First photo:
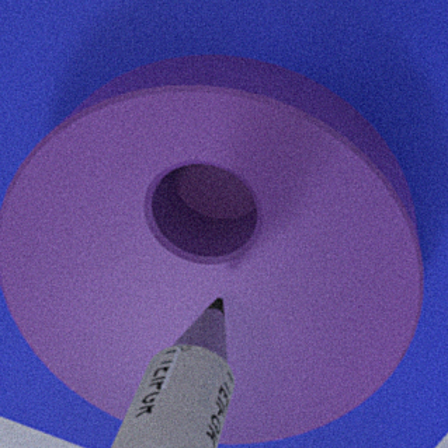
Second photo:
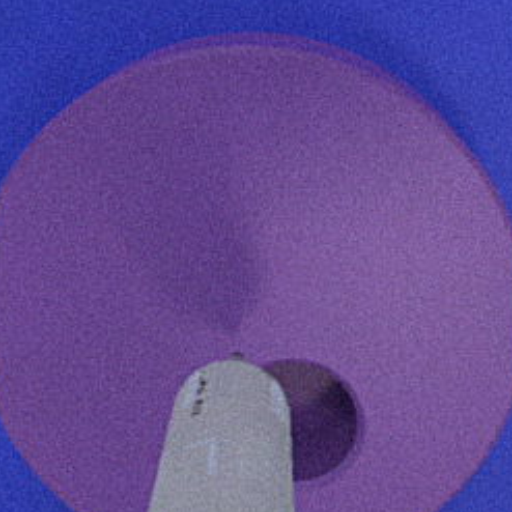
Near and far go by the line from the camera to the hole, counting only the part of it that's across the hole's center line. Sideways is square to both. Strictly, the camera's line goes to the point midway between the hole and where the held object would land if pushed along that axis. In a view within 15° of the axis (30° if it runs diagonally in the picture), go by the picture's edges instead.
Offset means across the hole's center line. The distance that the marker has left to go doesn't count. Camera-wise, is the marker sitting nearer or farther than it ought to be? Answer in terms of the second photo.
nearer

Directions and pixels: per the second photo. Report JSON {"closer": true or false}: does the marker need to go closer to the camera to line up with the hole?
{"closer": false}

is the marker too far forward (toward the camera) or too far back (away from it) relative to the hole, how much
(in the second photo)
too far forward, 16.5 mm

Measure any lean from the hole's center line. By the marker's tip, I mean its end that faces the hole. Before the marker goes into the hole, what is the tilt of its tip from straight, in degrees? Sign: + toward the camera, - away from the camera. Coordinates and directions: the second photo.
-4°

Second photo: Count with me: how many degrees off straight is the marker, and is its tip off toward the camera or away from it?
4 degrees, away from the camera.

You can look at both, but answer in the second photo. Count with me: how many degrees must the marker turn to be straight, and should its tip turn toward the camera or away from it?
4 degrees, toward the camera.

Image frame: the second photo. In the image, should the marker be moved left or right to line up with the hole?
Right
